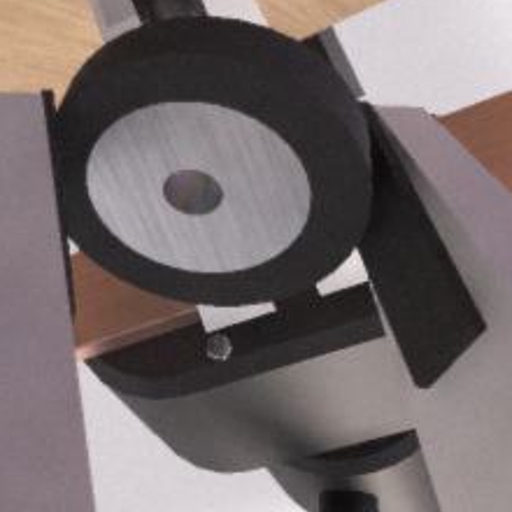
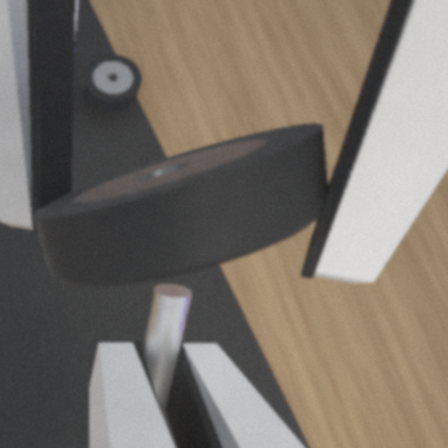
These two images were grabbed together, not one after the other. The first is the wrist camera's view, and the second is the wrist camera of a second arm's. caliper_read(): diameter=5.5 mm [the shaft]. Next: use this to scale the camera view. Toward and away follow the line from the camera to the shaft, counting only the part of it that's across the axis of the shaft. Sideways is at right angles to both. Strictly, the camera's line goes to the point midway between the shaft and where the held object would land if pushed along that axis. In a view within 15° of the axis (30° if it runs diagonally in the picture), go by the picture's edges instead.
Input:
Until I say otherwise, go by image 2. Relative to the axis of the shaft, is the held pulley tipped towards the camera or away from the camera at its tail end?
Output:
away
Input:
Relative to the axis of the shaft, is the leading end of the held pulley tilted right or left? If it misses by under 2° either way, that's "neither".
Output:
right
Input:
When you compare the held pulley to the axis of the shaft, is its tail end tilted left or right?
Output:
left
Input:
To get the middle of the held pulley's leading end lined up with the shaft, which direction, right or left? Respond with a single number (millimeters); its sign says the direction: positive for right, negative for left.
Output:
1.0
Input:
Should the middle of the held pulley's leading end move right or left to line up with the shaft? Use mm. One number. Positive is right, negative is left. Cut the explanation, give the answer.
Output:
1.0
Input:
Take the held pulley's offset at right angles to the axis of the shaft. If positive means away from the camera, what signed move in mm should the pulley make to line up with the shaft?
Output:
+5.9 mm
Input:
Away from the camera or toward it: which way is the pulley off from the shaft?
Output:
toward
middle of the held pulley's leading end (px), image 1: [203, 145]
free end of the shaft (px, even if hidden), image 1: [194, 61]
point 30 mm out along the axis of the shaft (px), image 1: [270, 224]
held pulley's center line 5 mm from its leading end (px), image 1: [197, 170]
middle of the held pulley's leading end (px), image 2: [175, 240]
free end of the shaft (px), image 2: [172, 290]
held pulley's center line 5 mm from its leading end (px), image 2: [168, 203]
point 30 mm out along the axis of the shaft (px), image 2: [219, 63]
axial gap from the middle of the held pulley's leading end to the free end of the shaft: 9.4 mm
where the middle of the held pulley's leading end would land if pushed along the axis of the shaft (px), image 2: [163, 304]
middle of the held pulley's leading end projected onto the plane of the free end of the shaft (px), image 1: [185, 102]
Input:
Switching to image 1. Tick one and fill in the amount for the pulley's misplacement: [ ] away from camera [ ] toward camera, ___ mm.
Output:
Away from camera, 5.2 mm
